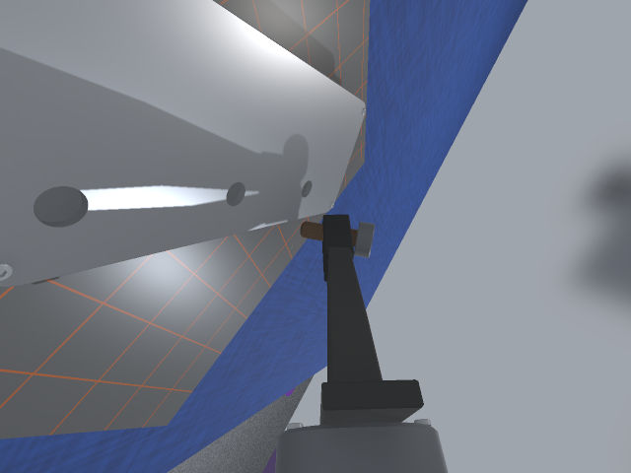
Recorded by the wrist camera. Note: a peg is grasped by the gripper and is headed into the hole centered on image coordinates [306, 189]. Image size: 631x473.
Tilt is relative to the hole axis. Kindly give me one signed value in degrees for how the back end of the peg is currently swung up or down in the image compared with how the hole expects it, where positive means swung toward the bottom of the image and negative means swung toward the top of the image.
-16°
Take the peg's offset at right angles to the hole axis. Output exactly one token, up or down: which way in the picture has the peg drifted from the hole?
down
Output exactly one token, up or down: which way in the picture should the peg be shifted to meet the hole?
up
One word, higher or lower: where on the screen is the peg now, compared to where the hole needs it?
lower
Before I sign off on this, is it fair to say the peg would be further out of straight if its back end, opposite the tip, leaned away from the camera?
Yes
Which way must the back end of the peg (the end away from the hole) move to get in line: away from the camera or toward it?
Toward it
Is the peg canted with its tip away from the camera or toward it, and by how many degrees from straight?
Tip toward the camera, 13°
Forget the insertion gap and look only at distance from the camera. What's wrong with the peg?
Too far from the camera.
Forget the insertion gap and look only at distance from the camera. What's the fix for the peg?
Move it toward the camera.
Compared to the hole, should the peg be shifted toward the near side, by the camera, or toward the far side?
Toward the near side, 5.2 mm.
